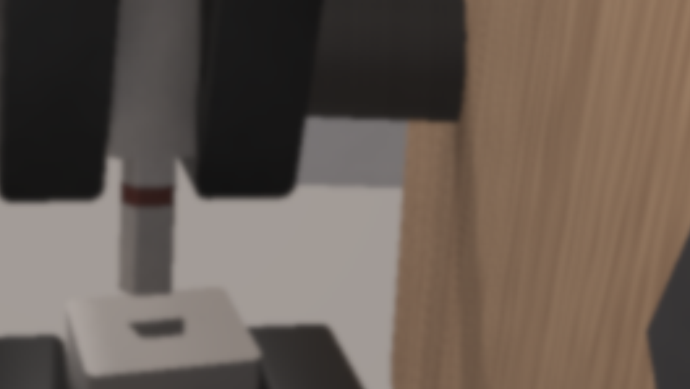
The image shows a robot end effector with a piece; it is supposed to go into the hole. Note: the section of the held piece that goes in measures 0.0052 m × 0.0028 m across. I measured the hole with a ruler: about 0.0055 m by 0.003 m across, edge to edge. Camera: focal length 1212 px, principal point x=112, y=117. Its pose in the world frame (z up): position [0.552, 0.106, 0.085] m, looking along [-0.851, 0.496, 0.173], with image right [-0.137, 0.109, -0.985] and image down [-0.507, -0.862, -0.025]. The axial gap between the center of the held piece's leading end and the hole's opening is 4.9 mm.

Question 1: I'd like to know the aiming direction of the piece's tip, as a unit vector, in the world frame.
[-0.63, -0.78, 0.03]
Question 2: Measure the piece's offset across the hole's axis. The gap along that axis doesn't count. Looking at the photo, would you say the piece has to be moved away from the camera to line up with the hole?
Yes
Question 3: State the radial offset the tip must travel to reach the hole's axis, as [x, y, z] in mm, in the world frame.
[-1.2, 1.4, -0.9]
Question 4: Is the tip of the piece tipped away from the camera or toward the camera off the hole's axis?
toward
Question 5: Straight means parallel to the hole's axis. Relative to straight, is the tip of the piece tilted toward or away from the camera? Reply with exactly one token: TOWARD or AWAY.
TOWARD
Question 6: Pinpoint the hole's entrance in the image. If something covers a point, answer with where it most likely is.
x=159, y=328
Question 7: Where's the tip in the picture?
x=148, y=291
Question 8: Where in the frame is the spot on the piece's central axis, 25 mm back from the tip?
x=156, y=27
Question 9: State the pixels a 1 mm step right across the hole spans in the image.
10.3
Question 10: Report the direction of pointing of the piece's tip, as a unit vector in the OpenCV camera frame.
[-0.03, 0.99, 0.15]
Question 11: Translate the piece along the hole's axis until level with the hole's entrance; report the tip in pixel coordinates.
x=147, y=337
